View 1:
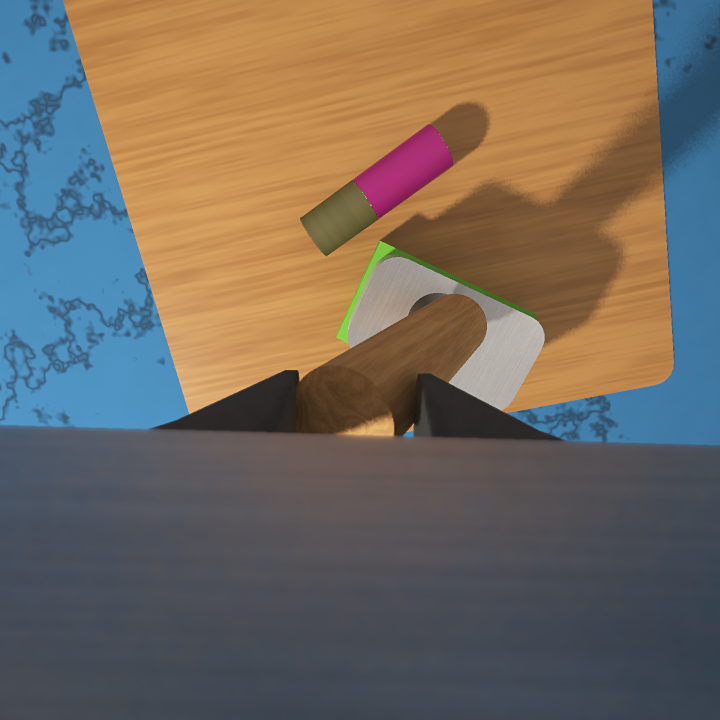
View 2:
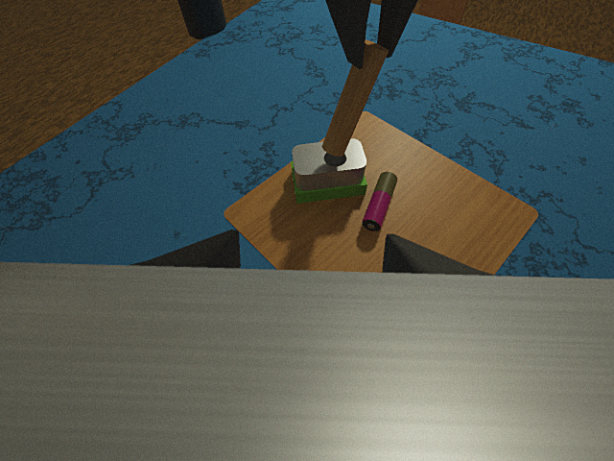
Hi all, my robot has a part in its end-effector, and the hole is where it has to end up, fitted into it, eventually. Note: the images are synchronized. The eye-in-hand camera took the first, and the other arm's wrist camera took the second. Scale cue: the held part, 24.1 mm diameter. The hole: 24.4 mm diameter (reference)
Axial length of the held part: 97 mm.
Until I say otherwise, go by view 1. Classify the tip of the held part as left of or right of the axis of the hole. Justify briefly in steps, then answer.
Leading end at (454, 325), hole at (436, 322)
Gap along the axis ≈ 16.0 mm
Pushed straight in, it lands at (447, 318)
Its miss has a component of 11.0 px right
Scale that way ≈ 2.44 px/mm
Offset = 11.0 / 2.44 = 4.5 mm
=> Right
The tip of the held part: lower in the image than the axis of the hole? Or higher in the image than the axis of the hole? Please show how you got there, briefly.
Leading end at (454, 325), hole at (436, 322)
Gap along the axis ≈ 16.0 mm
Pushed straight in, it lands at (447, 318)
Its miss has a component of 3.9 px up in the image
Scale that way ≈ 2.41 px/mm
Offset = 3.9 / 2.41 = 1.6 mm
=> Higher
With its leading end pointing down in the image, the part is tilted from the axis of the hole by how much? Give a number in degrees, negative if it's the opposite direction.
-3
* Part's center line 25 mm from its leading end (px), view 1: (436, 340)
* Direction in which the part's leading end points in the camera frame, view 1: [0.43, -0.26, 0.87]
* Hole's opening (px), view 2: (335, 158)
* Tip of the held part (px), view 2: (333, 149)
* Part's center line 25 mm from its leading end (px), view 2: (342, 127)
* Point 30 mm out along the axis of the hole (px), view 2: (336, 136)
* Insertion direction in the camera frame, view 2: [0.03, 0.53, 0.85]
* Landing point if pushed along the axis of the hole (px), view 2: (332, 160)
